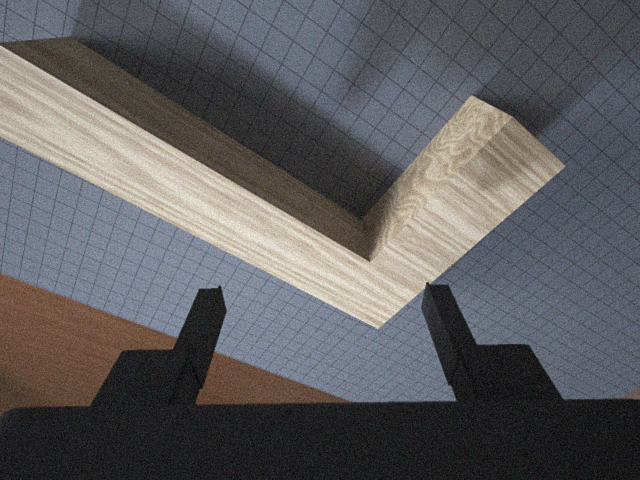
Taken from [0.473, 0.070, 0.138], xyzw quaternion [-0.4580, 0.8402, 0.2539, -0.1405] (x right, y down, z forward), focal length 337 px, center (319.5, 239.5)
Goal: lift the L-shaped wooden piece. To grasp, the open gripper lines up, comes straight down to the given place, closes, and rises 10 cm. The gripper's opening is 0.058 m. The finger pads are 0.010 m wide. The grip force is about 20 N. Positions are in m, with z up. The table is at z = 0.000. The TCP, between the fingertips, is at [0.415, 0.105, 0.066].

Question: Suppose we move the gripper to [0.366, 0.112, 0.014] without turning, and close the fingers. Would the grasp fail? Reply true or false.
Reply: true
